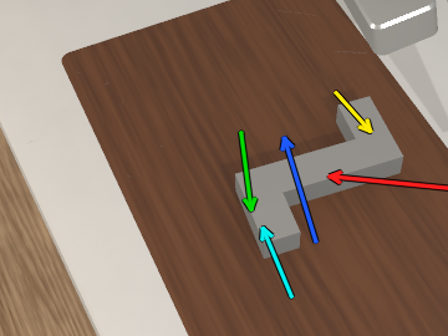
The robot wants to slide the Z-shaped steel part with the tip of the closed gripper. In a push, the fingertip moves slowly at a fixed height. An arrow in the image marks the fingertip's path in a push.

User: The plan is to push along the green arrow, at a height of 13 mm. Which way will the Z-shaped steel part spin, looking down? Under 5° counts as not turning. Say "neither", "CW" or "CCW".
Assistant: CCW
